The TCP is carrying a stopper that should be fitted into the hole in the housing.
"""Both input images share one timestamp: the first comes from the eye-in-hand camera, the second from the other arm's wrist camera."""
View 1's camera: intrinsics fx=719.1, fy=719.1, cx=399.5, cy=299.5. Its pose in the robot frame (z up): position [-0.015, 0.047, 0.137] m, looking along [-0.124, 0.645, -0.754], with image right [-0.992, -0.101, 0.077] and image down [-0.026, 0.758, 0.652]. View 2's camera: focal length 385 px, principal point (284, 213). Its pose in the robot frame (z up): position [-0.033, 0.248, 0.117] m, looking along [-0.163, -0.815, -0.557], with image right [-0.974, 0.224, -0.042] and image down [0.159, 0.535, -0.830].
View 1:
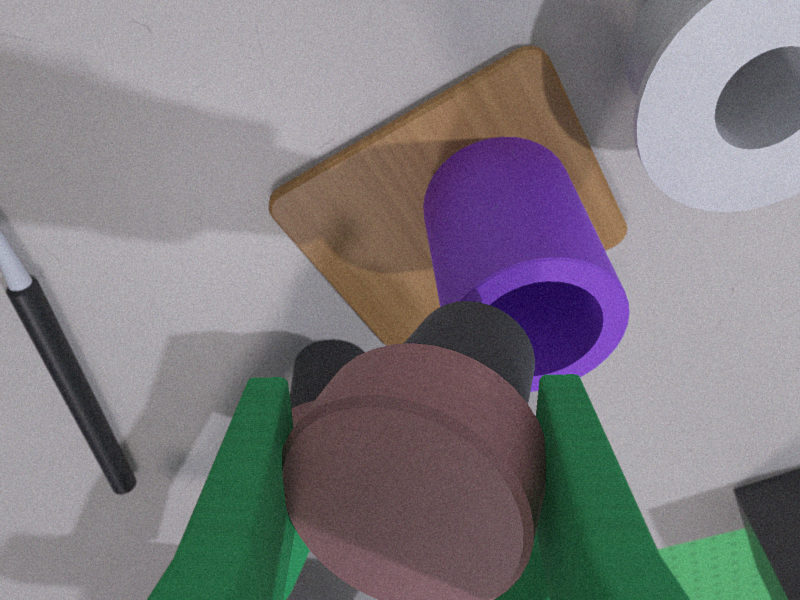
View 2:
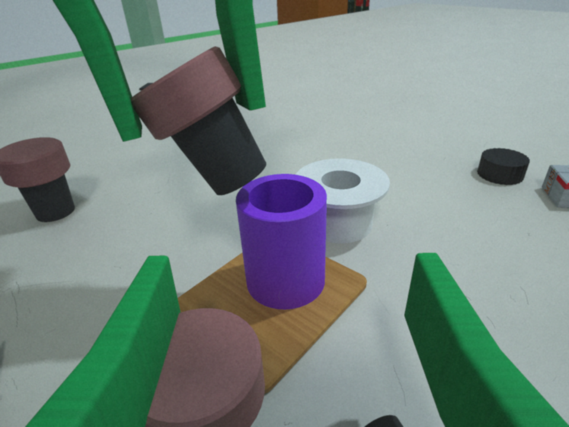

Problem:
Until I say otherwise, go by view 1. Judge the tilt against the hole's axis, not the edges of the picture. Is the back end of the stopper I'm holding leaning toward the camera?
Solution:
Yes.
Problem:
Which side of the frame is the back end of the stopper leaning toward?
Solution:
Left
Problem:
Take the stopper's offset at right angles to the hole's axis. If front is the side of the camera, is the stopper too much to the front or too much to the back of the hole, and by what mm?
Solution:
Too much to the front, 7 mm.
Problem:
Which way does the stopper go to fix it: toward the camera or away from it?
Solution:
Away from the camera, 7 mm.
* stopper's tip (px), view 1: (473, 356)
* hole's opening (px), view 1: (538, 331)
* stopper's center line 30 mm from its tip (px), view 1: (419, 467)
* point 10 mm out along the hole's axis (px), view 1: (551, 372)
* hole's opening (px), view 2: (281, 194)
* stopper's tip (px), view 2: (240, 177)
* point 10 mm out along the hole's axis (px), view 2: (279, 170)
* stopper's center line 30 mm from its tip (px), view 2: (190, 99)
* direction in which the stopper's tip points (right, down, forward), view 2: [0.48, 0.78, 0.40]
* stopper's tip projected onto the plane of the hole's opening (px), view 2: (243, 198)
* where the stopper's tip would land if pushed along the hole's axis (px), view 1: (465, 323)
